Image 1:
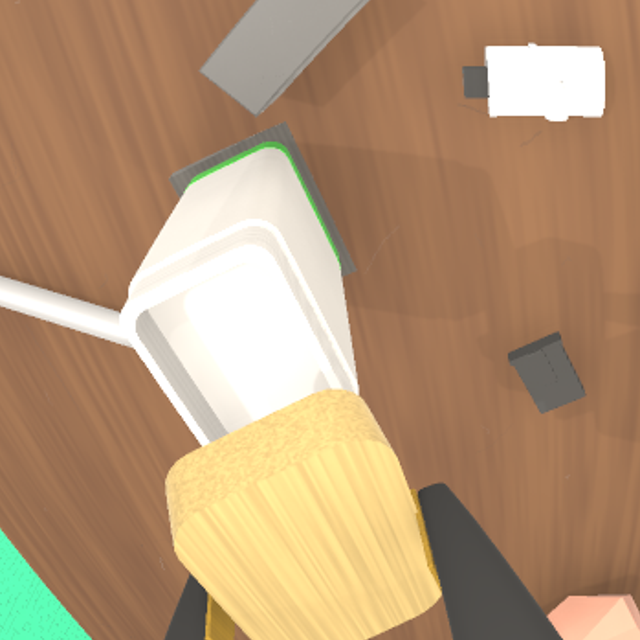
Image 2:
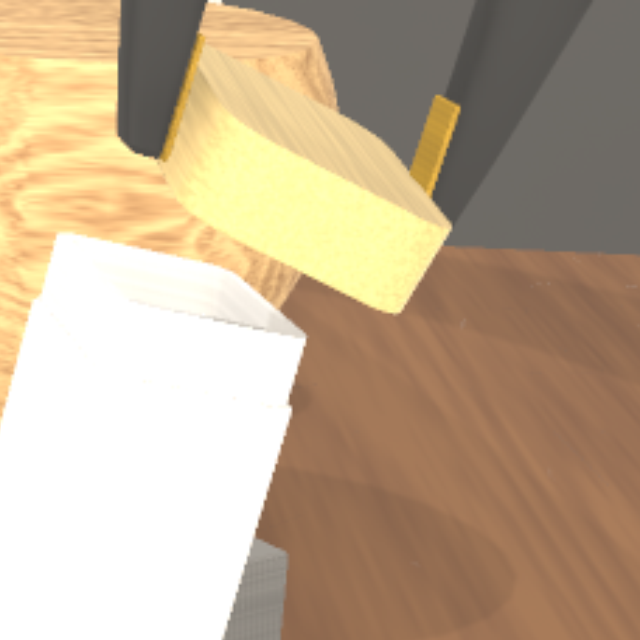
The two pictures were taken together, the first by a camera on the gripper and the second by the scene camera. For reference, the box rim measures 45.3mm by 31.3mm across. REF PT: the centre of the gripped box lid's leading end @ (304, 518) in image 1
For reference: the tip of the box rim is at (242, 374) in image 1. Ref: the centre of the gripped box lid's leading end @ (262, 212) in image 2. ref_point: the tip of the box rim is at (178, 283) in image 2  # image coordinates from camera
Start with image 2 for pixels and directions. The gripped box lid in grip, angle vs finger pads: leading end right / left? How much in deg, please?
left, 11°
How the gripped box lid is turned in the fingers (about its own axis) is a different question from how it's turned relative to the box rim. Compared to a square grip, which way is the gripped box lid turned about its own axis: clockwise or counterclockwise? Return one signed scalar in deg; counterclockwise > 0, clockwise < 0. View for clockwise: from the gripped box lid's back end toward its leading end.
-5
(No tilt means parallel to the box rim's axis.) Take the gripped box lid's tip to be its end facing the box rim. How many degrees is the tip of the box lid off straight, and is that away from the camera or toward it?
3°, away from the camera
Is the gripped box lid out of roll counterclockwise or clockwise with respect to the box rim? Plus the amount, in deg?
clockwise, 4°
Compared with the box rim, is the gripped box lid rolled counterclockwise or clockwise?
clockwise
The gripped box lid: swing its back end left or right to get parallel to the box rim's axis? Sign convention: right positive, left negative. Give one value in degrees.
-14
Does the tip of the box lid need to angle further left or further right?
Further right
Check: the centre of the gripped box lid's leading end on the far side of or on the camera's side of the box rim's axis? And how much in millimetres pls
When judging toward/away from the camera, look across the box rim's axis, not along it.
camera's side, 21.7 mm
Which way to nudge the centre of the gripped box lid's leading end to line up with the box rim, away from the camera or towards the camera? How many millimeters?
away, 21.7 mm
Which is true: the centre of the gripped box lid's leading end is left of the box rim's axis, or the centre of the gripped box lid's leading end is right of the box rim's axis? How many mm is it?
right, 9.3 mm
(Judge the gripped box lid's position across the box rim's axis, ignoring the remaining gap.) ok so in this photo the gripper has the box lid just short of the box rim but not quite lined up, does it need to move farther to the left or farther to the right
farther to the left
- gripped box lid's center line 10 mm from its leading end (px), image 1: (319, 557)
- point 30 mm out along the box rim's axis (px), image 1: (229, 478)
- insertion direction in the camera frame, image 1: [-0.05, -0.59, 0.81]
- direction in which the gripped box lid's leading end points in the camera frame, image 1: [-0.28, -0.59, 0.75]
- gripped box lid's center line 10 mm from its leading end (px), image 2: (297, 152)
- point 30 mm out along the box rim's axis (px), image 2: (231, 94)
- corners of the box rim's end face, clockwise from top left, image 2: (51, 228), (229, 268), (315, 342), (119, 301)
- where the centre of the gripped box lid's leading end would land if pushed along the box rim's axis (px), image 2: (230, 325)
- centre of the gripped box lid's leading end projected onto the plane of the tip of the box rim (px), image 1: (303, 460)
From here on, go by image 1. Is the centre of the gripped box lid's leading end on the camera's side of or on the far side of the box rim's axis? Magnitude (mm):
far side, 19.9 mm
